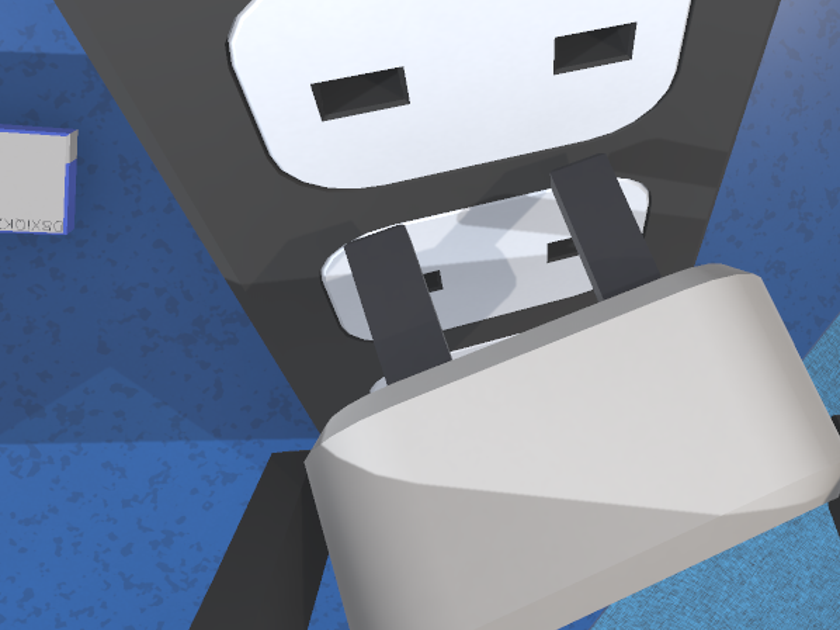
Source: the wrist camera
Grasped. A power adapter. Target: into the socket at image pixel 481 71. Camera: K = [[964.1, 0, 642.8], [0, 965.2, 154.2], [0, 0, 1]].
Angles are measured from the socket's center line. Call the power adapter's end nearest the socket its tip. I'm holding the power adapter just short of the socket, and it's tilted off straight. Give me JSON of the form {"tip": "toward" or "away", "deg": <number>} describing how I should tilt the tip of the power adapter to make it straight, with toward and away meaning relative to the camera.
{"tip": "away", "deg": 6}
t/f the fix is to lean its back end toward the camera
true
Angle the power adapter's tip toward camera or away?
away
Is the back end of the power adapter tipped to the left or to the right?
right
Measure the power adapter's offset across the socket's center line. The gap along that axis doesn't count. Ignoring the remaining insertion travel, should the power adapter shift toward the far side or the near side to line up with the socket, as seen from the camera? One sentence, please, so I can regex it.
It should shift toward the near side.
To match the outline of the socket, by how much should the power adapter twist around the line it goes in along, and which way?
Clockwise, 4°.
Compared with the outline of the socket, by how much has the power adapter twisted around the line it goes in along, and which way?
Anticlockwise, 4°.
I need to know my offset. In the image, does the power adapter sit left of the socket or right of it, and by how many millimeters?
Left of it, 4 mm
